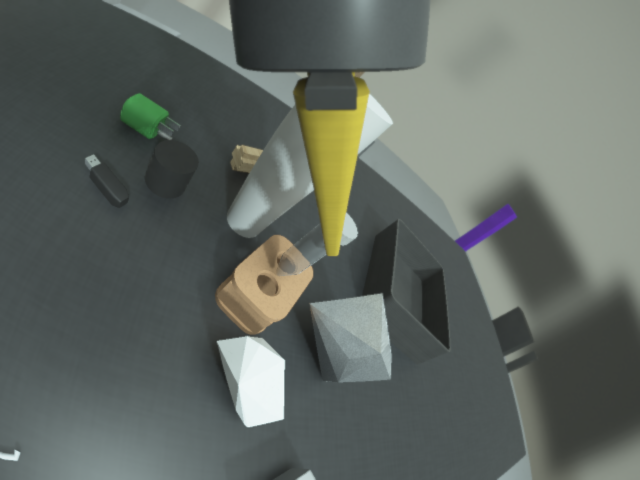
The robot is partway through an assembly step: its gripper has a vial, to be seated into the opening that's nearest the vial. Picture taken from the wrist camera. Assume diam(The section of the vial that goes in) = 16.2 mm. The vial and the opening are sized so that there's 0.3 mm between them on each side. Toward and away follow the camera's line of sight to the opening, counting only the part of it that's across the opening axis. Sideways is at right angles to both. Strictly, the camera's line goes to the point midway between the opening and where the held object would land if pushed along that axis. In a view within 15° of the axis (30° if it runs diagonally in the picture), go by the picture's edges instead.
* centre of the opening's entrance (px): [268, 283]
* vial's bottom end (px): [278, 273]
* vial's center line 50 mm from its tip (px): [330, 233]
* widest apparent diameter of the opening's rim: 25 px
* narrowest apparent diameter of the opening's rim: 18 px
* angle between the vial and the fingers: 43°
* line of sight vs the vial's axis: 46°
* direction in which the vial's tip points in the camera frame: [-0.67, 0.50, 0.54]
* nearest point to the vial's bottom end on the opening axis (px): [274, 278]
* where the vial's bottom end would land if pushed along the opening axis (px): [272, 278]

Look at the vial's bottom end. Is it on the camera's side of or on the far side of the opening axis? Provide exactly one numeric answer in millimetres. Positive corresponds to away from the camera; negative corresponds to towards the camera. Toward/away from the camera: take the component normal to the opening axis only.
6

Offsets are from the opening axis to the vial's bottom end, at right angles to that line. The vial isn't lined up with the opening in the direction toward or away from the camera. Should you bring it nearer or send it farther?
Nearer

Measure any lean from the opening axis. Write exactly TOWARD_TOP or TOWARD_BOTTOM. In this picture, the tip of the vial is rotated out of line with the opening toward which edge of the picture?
TOWARD_TOP
